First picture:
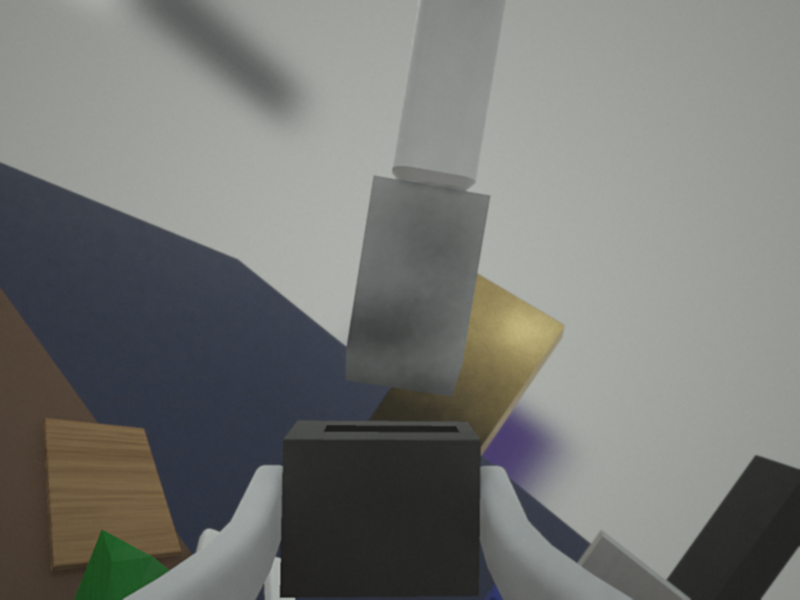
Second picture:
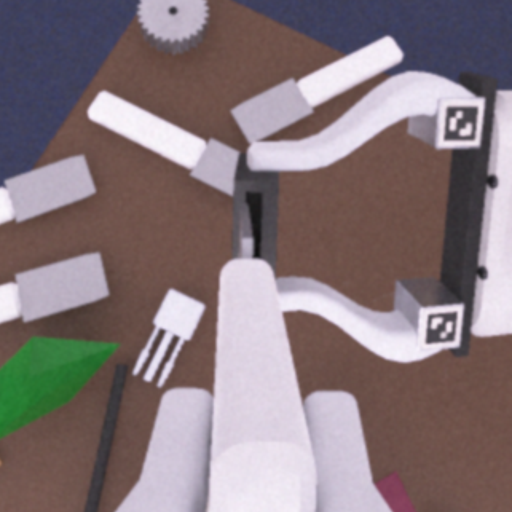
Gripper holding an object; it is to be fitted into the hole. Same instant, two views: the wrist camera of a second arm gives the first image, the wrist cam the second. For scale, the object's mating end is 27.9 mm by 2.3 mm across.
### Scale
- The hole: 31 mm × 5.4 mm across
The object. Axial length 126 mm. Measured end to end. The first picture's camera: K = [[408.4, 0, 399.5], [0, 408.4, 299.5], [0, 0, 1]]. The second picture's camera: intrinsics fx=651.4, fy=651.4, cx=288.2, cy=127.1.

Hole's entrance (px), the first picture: (391, 428)
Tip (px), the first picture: (398, 387)
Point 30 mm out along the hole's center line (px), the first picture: (394, 300)
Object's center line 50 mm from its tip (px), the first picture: (432, 180)
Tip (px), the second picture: (242, 245)
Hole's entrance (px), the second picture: (252, 238)
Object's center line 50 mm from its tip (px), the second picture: (246, 301)
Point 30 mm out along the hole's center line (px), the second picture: (249, 281)
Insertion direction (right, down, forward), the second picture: [-0.02, -0.21, 0.98]
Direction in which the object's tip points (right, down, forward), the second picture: [-0.09, -0.07, 0.99]
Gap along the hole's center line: 9 mm
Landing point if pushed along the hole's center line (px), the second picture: (243, 233)
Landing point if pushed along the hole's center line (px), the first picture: (398, 425)
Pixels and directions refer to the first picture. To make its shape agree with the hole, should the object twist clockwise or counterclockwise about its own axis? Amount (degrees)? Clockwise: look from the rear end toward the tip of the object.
0.0°
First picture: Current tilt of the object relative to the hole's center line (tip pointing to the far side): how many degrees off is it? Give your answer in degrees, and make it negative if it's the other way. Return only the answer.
3.2
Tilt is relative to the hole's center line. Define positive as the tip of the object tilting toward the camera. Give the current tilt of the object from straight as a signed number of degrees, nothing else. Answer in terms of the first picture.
-3.2
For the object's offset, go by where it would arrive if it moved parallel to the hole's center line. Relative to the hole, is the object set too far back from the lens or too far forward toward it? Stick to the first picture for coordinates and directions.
Too far back from the lens, 3 mm.
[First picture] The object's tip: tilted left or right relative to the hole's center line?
Left
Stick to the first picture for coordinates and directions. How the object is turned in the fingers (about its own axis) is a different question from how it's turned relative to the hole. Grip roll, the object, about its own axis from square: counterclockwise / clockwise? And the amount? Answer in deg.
Counterclockwise, 0.2°
